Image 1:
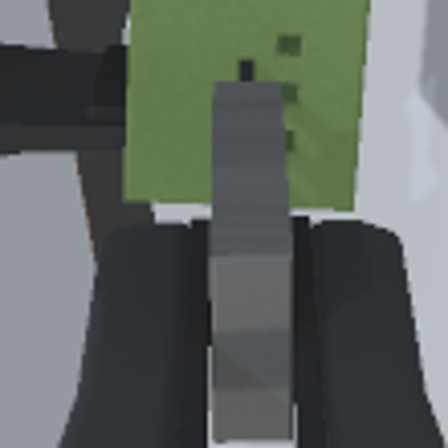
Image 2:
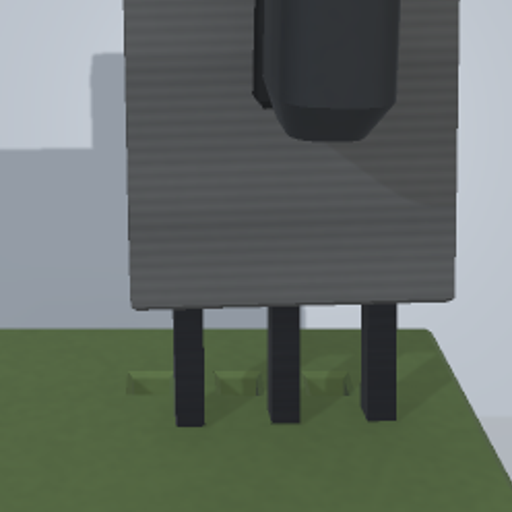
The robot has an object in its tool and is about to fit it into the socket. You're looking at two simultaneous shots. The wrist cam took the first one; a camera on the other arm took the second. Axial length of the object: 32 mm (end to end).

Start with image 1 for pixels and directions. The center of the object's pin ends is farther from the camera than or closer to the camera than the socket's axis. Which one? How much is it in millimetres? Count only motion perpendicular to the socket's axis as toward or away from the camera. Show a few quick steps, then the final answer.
Image 1: leading end at (246, 114), socket at (287, 95)
Image 2: leading end at (283, 416), socket at (238, 382)
Let g be the gap along the axis, d the offset away from image 1's camera, and s the offset to the right in image 1
s ≈ -4.0 mm
In image 1 it looks 1.6 mm out along the axis: 0.52 g + 0.85 d + 0.02 s = 1.6
In image 2 it looks -1.6 mm out along the axis: 0.88 g + 0.07 d + 0.47 s = -1.6
Solving: g = 0.2 mm, d = 1.9 mm
So: 1.9 mm farther
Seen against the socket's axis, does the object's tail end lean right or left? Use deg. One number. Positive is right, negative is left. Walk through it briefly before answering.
Leading end at (246, 114)
30 mm back along its center line: (252, 337)
If it were straight, that would be at (247, 337)
The difference has a component of 4.7 px right
At about 13.31 px/mm, that's 4.7 / 13.31 = 0.4 mm
Its tail end leans asin(0.4 / 30) = 1° that way, so its leading end points left
So: 1
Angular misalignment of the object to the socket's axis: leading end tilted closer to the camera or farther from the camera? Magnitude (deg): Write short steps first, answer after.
If it were straight, the object would be seen about 32° from end-on
It's seen about 32° from end-on
Its tail end leans 32 - 32 = 0°
So: 0°
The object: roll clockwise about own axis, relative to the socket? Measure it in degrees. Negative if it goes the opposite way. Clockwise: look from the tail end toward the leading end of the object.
-3
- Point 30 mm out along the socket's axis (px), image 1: (299, 313)
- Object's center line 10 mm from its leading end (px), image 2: (283, 236)
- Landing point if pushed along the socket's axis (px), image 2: (283, 419)
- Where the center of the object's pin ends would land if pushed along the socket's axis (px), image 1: (246, 113)
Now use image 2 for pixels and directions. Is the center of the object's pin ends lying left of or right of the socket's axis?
Right
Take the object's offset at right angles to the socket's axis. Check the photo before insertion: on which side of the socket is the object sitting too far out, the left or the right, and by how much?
The right, 2.5 mm
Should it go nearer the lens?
No
